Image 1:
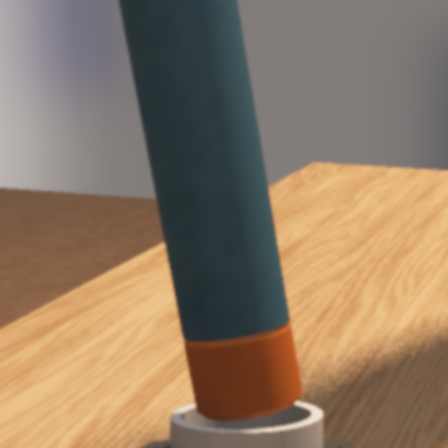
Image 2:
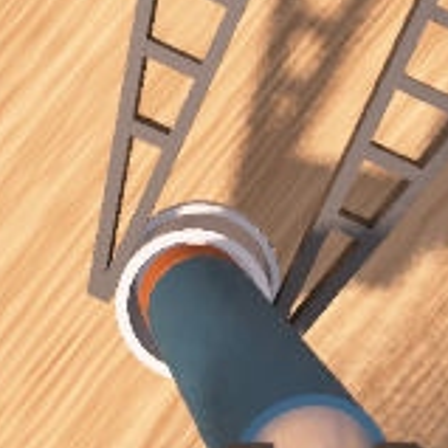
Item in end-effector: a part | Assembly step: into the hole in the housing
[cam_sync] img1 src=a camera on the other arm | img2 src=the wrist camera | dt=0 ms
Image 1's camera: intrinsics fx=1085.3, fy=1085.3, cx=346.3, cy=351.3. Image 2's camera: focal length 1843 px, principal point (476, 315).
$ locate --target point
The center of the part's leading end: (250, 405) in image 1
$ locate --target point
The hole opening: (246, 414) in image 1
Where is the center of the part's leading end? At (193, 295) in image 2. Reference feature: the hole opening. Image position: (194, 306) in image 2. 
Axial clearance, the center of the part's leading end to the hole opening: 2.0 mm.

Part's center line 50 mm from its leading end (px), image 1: (198, 112)
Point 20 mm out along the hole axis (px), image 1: (244, 300)
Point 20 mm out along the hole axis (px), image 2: (188, 328)
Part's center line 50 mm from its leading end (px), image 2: (234, 357)
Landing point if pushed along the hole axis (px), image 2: (194, 293)
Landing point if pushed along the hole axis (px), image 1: (250, 416)

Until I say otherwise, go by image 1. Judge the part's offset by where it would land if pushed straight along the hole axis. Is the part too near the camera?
Yes

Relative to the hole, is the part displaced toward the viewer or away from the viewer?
Toward the viewer

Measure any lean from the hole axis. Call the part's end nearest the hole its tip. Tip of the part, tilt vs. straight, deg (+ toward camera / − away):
-3°

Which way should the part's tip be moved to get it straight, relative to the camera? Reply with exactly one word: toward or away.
toward

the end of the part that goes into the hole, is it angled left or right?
right

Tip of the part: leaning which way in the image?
Right
